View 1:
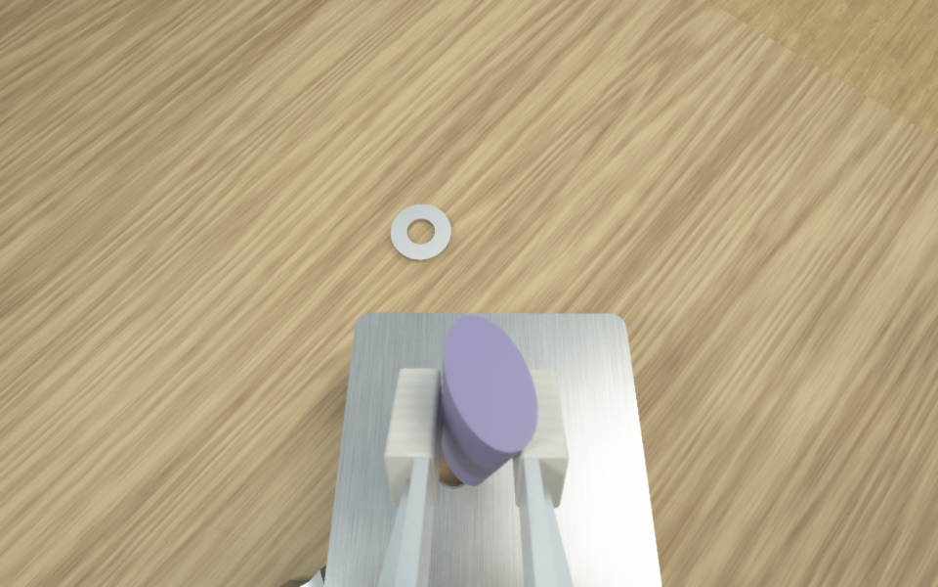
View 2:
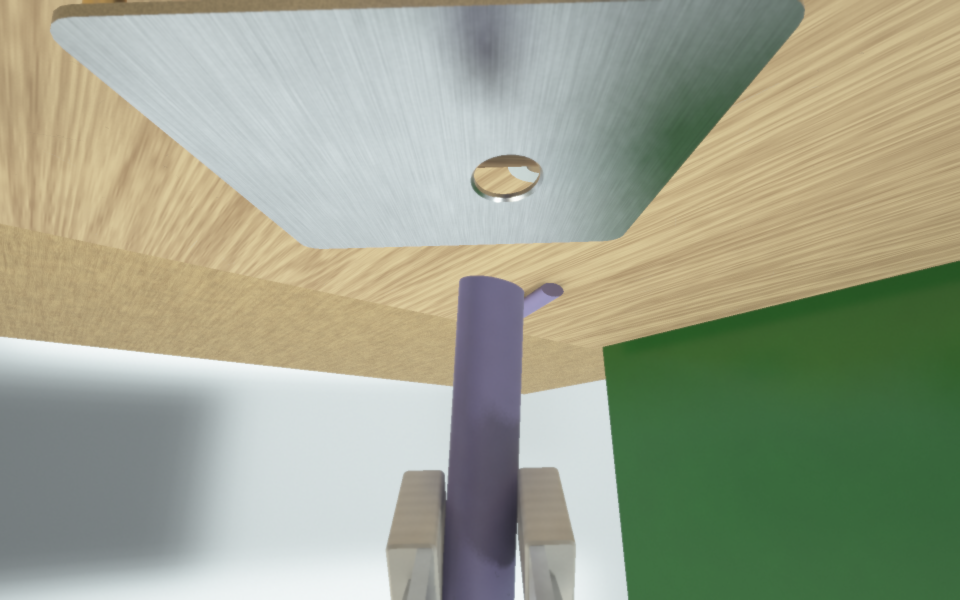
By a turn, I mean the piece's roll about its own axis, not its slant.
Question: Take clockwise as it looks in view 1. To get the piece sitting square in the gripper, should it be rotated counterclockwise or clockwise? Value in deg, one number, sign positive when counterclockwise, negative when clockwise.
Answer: -22

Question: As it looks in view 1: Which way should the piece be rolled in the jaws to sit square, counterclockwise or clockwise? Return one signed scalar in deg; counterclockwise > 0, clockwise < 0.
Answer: -22
